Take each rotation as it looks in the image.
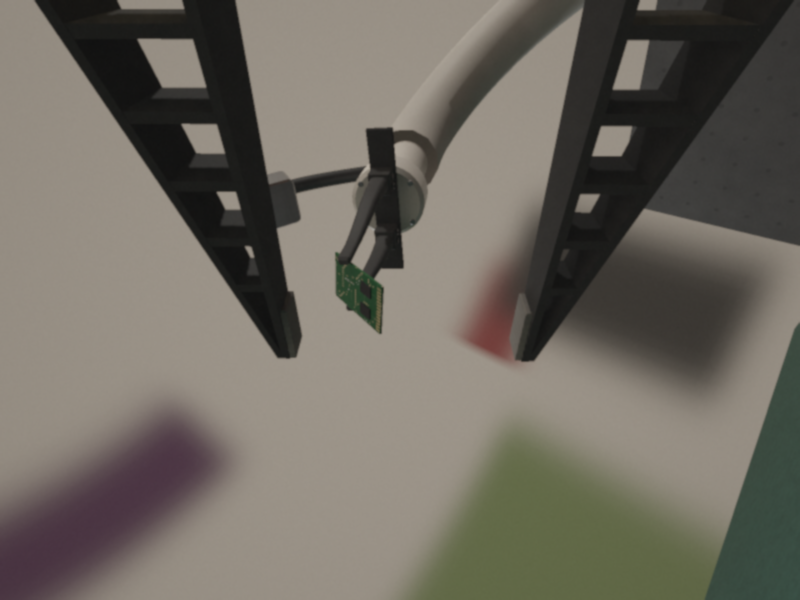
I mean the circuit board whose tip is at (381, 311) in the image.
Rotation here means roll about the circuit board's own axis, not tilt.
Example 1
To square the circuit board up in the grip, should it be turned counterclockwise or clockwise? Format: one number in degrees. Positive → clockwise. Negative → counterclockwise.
-9
